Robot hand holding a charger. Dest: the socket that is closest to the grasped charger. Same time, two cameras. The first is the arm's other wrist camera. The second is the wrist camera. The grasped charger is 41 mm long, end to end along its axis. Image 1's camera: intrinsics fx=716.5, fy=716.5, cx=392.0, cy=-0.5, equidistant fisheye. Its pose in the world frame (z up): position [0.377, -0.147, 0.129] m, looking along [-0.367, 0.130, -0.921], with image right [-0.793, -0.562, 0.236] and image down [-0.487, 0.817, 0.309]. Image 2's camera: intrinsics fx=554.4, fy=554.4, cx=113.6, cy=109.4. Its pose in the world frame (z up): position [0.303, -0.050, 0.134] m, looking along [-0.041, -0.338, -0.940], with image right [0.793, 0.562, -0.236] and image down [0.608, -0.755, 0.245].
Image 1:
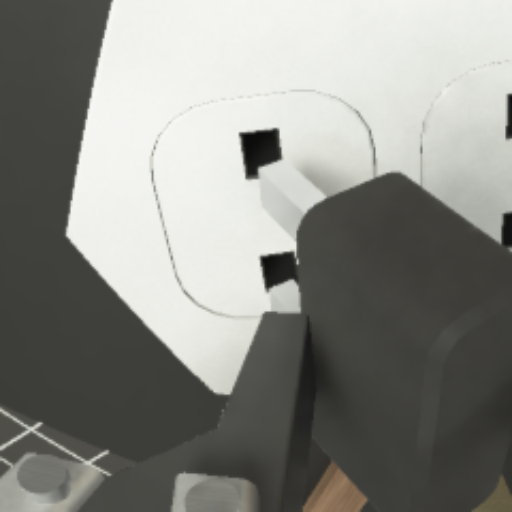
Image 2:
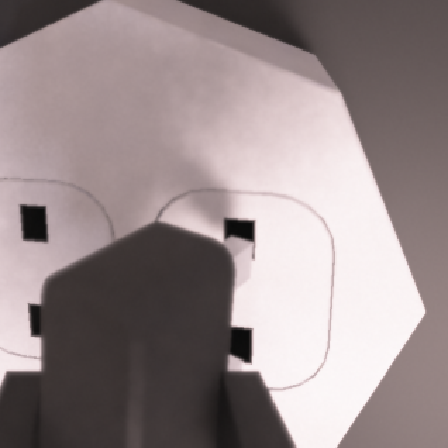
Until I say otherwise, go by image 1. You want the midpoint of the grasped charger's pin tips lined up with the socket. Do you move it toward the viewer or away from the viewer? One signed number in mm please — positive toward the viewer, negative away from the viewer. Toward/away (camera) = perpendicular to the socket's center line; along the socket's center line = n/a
0.0
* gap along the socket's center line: 6.6 mm
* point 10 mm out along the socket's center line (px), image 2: (236, 326)
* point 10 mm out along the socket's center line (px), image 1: (278, 258)
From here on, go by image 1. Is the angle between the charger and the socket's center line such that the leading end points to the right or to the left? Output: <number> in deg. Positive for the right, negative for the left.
-25
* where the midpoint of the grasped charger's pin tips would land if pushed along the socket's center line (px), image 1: (271, 216)
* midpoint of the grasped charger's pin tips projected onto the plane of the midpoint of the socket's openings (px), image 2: (238, 293)
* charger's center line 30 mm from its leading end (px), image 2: (135, 410)
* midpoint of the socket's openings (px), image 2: (238, 293)
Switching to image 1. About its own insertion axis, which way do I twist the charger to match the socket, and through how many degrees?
Counterclockwise, through 2 degrees.
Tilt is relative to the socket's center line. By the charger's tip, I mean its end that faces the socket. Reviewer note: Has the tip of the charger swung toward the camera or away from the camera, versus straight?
The tip has swung 5° toward the camera.
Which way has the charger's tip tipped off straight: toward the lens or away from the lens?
Toward the lens, by 5°.
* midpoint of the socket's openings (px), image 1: (271, 216)
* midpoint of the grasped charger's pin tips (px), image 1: (275, 243)
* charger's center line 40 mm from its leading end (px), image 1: (470, 432)
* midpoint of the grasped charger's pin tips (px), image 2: (237, 314)
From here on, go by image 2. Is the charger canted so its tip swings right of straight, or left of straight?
Right
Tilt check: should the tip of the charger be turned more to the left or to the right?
left
